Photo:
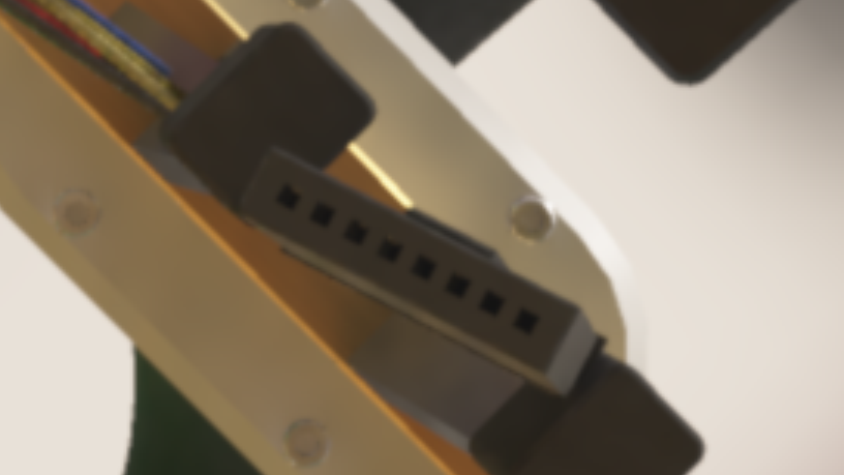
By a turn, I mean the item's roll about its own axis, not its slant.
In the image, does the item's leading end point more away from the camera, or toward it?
toward

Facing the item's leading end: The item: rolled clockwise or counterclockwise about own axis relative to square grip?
counterclockwise

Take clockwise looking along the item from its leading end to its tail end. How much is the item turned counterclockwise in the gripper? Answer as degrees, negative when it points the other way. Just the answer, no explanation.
18
